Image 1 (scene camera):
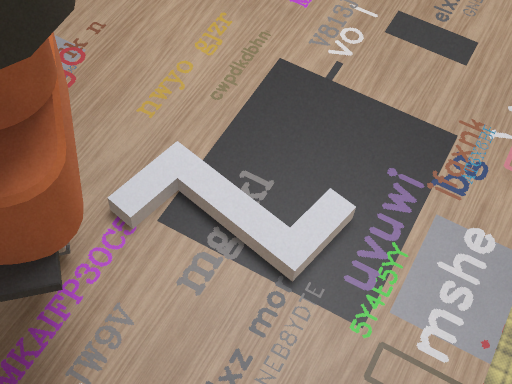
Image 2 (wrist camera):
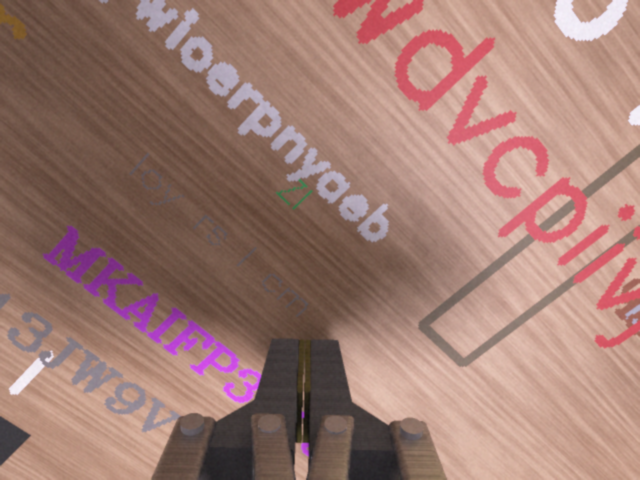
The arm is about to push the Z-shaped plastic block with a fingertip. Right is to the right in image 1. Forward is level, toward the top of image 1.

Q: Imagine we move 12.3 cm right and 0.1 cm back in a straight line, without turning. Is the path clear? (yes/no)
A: no
